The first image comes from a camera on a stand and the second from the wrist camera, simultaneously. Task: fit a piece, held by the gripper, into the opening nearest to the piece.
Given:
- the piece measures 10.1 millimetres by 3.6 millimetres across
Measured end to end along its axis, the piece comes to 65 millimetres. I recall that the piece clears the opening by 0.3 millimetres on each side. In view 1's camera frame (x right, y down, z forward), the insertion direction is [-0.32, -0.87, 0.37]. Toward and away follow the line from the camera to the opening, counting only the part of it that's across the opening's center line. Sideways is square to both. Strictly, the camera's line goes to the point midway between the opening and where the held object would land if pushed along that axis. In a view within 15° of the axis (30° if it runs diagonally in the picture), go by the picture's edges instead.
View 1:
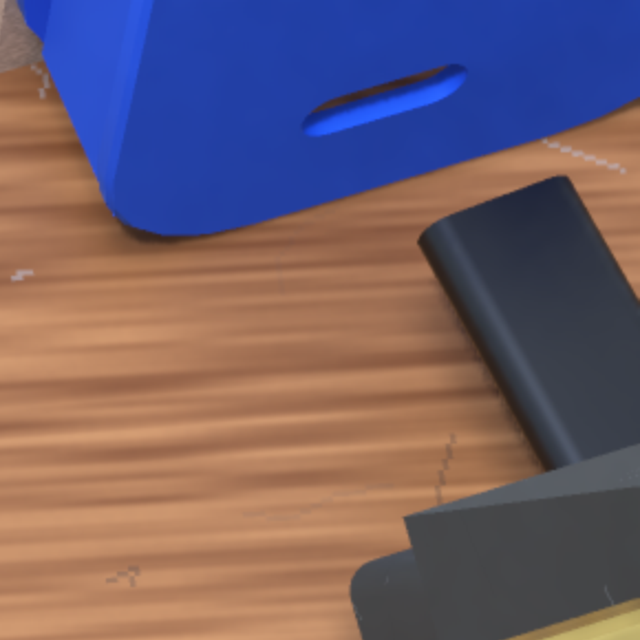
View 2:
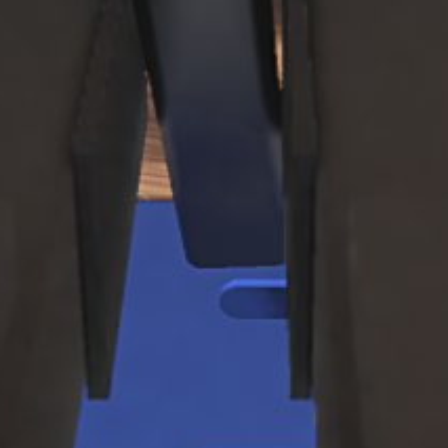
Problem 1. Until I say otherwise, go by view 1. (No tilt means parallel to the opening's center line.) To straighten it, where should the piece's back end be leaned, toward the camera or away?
It should be leaned toward the camera.
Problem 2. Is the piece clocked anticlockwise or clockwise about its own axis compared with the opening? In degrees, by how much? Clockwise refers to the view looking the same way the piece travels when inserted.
0.0°
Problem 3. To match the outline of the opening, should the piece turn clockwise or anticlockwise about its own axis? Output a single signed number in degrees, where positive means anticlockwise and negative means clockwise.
0.0
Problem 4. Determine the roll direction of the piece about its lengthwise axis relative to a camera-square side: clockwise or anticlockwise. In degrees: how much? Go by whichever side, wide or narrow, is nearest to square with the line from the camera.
Clockwise, 23.6°
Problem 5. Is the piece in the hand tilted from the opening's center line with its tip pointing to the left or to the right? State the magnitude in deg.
Left, 3.5°
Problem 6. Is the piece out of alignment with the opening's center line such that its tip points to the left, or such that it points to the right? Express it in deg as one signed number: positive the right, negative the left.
-3.5
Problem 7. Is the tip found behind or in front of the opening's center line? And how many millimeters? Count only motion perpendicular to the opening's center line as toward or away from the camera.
Behind, 1 mm
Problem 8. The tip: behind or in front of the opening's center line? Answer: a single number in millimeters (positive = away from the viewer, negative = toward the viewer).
1
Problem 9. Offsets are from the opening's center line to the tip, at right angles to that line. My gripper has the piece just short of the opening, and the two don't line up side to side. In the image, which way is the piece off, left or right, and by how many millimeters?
Right, 3 mm
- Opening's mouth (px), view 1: (384, 100)
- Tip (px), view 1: (493, 211)
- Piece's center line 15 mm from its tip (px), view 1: (610, 419)
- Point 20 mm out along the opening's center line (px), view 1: (516, 379)
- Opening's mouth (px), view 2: (273, 299)
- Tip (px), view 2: (239, 250)
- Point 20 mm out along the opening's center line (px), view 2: (276, 186)
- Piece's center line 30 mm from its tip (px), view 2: (209, 45)
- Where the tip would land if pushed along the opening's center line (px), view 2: (240, 298)
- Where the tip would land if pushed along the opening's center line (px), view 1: (433, 86)
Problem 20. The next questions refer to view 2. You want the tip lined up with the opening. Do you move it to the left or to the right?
Right
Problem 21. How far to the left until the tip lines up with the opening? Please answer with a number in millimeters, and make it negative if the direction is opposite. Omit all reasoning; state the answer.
-3
